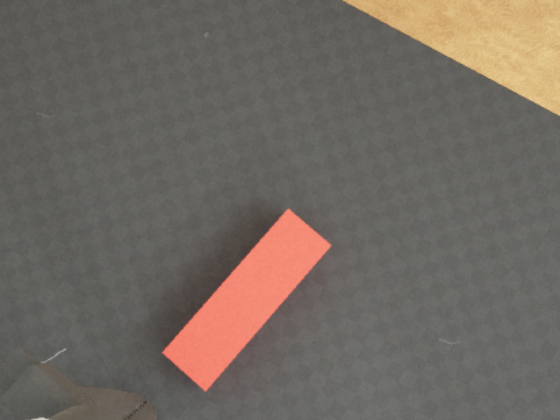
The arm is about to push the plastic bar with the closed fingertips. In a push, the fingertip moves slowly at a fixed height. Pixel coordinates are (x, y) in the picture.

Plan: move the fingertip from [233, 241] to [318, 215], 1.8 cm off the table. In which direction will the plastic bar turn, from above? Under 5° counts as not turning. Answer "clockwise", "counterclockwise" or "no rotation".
clockwise
